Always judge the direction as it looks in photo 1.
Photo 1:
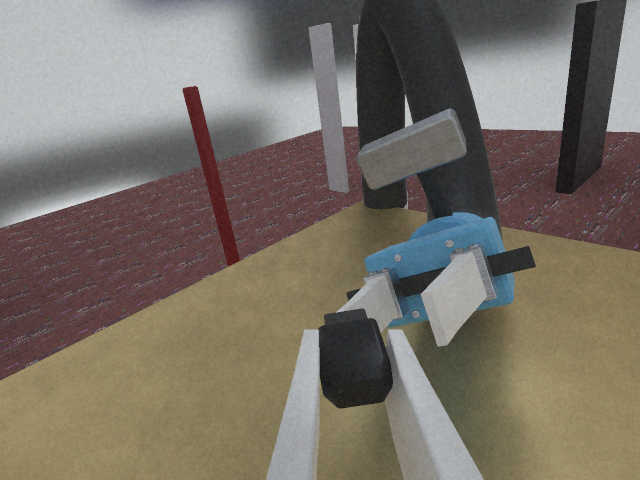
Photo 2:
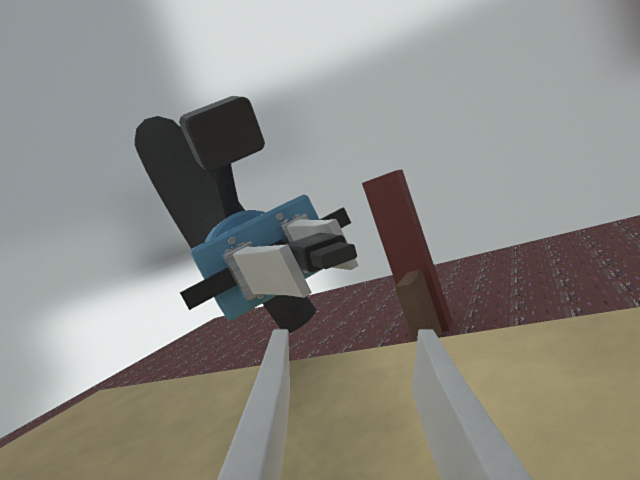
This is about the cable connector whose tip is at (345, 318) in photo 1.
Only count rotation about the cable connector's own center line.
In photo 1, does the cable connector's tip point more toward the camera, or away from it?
away
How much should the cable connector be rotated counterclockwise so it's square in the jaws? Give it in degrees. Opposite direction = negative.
-9
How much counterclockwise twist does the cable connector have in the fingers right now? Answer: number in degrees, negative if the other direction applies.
9
